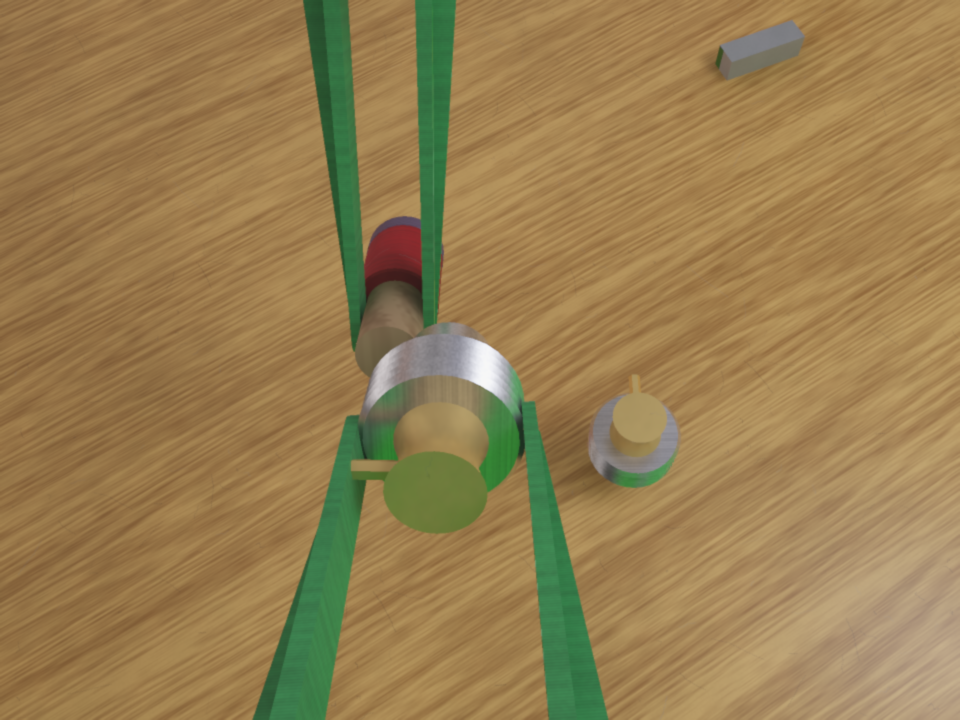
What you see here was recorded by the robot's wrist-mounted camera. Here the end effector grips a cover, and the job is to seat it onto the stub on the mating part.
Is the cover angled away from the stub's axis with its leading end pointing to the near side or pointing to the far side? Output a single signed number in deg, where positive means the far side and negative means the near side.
1
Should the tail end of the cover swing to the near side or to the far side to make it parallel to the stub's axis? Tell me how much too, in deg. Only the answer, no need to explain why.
far side, 1 degree
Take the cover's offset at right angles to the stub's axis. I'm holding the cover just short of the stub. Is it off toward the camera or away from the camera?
It's off toward the camera.
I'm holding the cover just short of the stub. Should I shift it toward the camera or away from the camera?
I should shift it away from the camera.
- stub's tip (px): (388, 355)
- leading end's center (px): (450, 360)
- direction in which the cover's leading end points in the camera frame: [0.02, -0.49, 0.87]
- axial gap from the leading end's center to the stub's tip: 9.0 mm
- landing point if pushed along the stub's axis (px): (451, 341)
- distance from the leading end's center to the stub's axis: 16.3 mm
